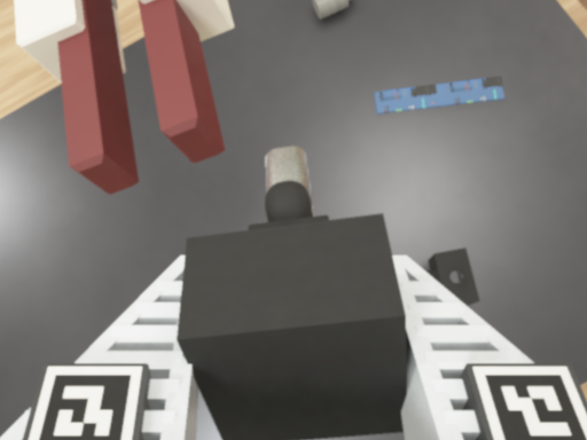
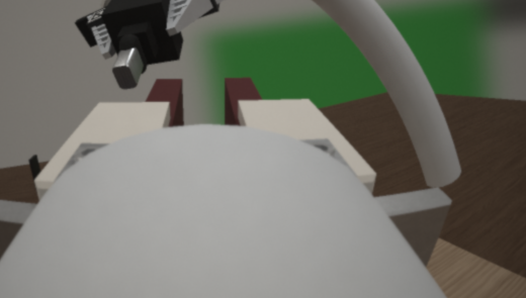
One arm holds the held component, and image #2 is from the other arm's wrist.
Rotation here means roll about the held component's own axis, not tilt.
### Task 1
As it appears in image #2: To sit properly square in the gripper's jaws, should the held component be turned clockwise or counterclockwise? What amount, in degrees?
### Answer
Counterclockwise, 10 degrees
